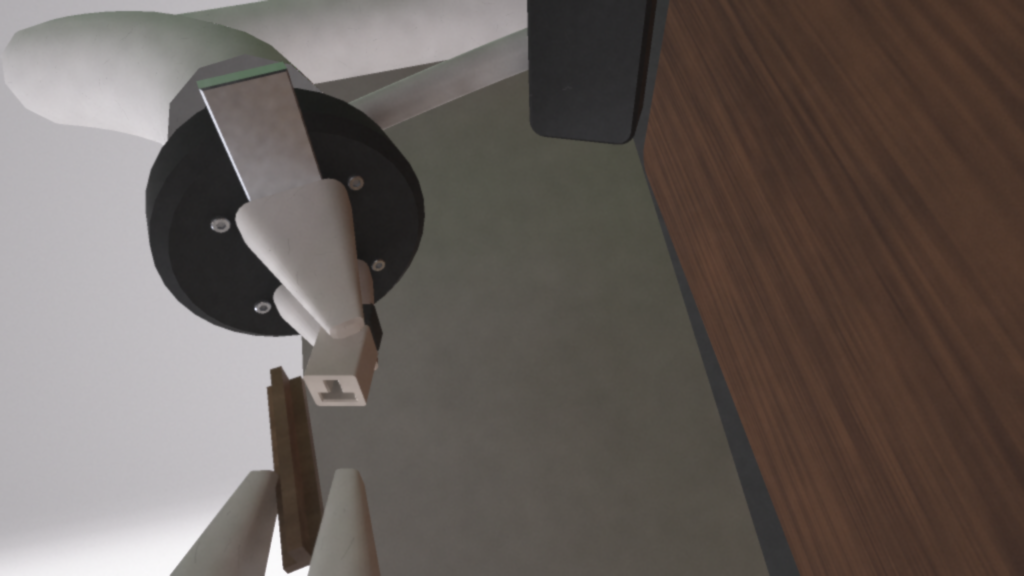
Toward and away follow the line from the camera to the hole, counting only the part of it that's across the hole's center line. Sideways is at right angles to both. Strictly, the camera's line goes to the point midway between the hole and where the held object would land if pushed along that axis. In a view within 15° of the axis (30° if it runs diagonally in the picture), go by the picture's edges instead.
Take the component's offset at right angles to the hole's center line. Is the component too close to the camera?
Yes.
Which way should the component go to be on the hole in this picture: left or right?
right
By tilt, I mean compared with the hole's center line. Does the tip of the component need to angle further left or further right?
Further right
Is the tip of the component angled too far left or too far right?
Too far left
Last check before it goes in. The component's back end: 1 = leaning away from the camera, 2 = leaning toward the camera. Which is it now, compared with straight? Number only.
2
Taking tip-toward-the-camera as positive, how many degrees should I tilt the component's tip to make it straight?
11.5 degrees
